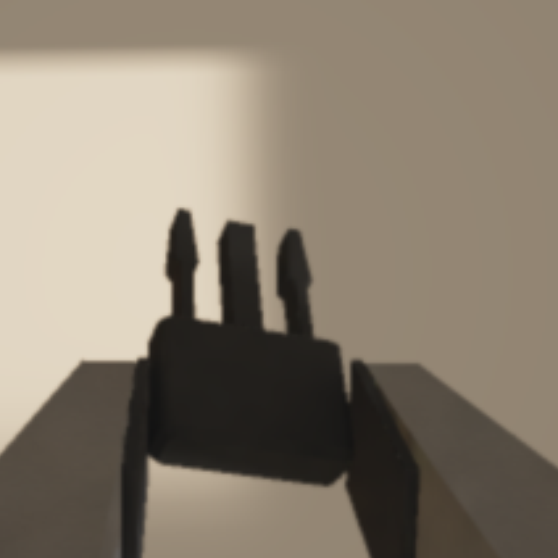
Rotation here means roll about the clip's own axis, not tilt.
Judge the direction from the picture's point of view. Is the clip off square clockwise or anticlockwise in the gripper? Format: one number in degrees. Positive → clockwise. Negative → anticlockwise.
16
